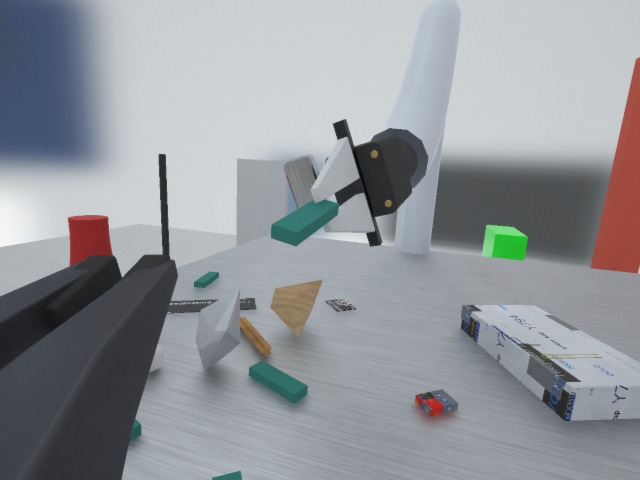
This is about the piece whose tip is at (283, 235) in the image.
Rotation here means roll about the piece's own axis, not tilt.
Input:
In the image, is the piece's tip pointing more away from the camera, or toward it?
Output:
Toward
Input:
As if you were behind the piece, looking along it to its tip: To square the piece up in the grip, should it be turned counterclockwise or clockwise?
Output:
Clockwise
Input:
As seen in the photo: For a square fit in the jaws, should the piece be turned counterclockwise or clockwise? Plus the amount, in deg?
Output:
Counterclockwise, 27 degrees
